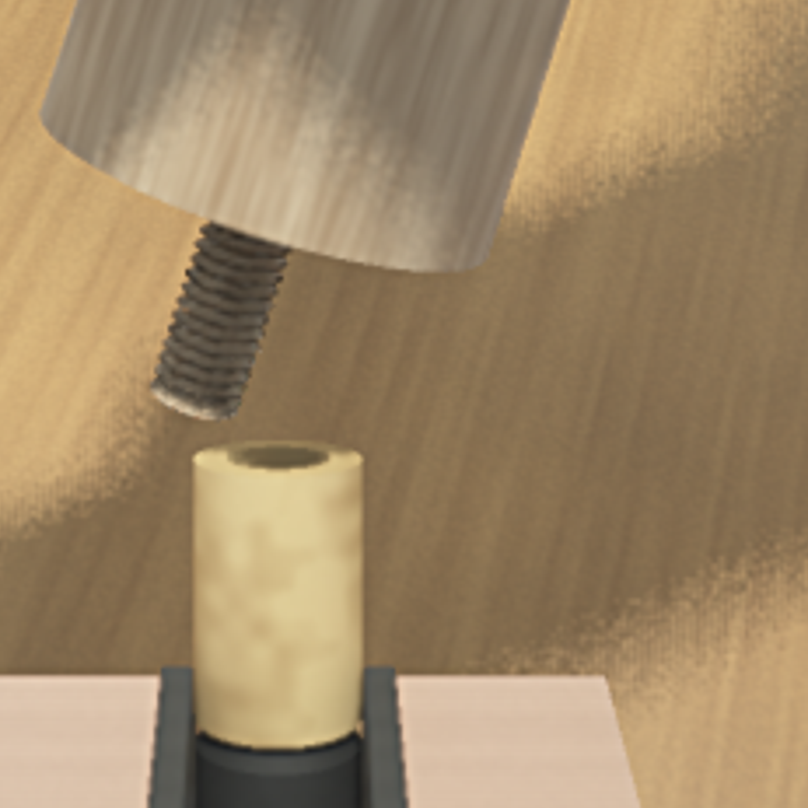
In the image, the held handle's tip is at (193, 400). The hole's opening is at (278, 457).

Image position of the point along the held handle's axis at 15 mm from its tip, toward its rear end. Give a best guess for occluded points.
(265, 179)

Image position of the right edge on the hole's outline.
(330, 457)

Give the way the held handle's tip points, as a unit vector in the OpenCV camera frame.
[-0.30, 0.93, 0.19]

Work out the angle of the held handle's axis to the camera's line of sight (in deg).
69

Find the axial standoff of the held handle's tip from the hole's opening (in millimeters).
3

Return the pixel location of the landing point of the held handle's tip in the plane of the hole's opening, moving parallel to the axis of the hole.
(193, 453)

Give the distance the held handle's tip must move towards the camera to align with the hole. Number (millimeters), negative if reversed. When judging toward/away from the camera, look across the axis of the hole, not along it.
1

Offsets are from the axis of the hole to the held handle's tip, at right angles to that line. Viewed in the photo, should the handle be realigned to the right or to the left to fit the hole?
Right

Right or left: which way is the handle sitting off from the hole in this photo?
left

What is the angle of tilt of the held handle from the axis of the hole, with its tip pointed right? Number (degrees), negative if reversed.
-17

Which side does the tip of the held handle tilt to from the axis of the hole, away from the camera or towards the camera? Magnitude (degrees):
10 deg away

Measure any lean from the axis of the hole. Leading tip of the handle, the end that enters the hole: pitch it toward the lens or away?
Toward the lens
